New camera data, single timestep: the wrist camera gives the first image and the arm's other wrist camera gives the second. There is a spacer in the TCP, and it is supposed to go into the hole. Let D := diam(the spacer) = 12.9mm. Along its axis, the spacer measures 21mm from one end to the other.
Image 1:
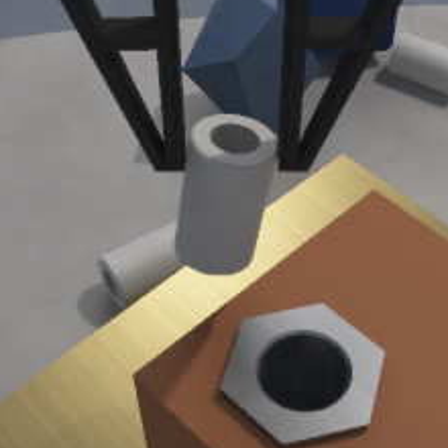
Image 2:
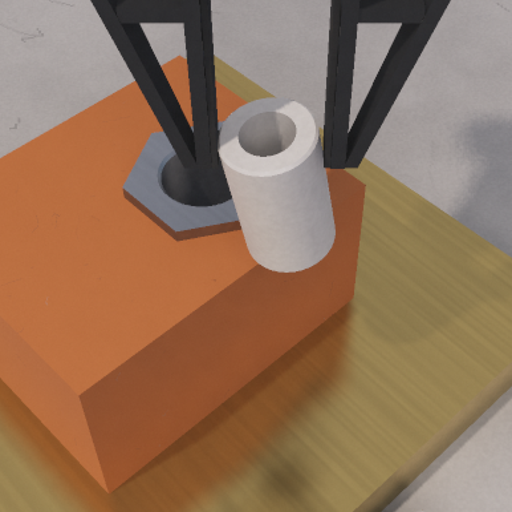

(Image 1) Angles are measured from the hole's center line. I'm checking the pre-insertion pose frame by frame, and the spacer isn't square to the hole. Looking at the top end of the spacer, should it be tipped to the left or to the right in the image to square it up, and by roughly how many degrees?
To the left, about 8.4°

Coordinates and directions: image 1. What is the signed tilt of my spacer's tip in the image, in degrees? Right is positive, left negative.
-8.4°

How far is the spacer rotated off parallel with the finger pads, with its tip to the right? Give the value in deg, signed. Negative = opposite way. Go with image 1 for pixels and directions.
-8.7

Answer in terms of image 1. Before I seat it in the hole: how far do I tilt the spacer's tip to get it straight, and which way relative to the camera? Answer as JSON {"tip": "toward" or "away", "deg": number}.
{"tip": "away", "deg": 6.5}

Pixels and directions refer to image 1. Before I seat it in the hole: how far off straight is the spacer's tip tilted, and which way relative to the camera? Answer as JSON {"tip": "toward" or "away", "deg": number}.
{"tip": "toward", "deg": 6.5}

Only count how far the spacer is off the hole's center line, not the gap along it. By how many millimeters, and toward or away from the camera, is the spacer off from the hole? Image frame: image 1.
18.2 mm away from the camera.

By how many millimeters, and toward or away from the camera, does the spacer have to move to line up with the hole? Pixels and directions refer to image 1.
18.2 mm toward the camera.
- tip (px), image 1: (214, 247)
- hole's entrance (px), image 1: (304, 369)
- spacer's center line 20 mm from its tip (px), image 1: (233, 146)
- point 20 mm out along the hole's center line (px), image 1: (314, 288)
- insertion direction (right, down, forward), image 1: [0.00, 0.61, 0.79]
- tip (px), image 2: (290, 234)
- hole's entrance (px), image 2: (203, 173)
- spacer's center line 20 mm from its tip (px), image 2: (269, 141)
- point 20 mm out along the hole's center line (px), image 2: (195, 72)
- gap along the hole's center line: 0.0064 m
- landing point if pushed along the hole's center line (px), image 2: (290, 263)
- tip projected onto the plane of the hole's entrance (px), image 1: (215, 272)
